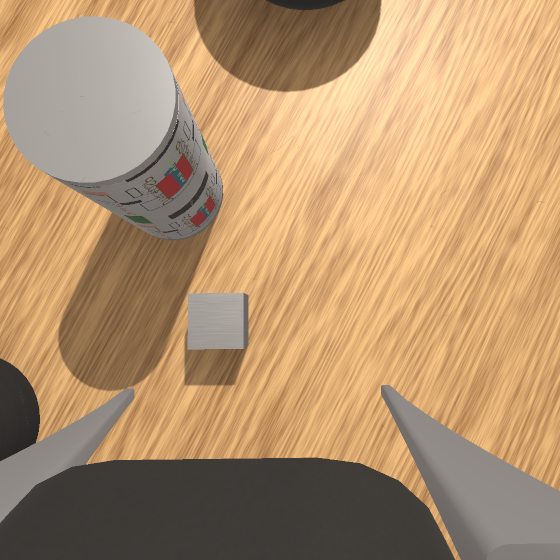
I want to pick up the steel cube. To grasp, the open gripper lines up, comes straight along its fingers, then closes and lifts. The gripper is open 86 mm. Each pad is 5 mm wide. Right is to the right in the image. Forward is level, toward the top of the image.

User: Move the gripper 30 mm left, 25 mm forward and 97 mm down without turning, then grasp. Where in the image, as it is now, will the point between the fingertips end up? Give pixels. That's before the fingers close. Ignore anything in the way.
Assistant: (217, 317)

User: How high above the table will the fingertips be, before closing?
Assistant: 29 mm

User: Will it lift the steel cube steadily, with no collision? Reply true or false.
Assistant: true

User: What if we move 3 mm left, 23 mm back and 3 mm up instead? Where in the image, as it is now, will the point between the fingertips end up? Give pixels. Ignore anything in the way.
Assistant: (246, 462)

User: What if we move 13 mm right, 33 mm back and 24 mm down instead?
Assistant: (293, 463)
